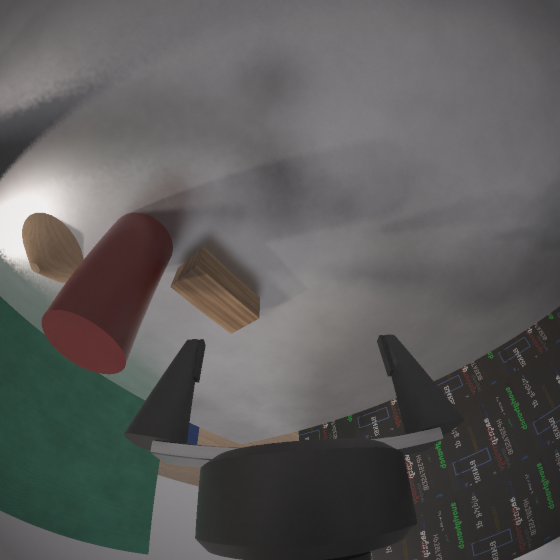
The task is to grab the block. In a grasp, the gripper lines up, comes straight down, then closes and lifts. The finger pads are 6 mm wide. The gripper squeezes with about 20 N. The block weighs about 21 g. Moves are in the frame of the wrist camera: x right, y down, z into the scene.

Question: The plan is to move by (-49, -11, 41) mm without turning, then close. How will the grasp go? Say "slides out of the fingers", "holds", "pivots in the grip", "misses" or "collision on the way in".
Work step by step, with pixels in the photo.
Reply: Open fingertips: (153, 311) and (285, 311)
Their height above the table: 27 mm
Way in: clear.
Between the pads: nothing. They close 6 mm short of it.
Answer: misses

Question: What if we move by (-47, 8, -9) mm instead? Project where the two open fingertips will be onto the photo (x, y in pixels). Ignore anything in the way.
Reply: (121, 354) and (292, 360)

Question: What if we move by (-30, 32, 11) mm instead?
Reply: (165, 387) and (318, 389)

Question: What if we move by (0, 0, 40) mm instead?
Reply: (220, 329) and (358, 326)

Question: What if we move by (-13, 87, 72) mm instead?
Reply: (218, 421) and (327, 419)

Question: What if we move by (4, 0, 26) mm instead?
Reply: (222, 333) and (370, 329)

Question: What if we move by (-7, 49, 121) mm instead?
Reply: (232, 363) and (326, 361)

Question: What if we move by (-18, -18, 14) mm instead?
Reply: (180, 305) and (340, 303)

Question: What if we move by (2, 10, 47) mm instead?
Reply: (226, 341) and (357, 338)
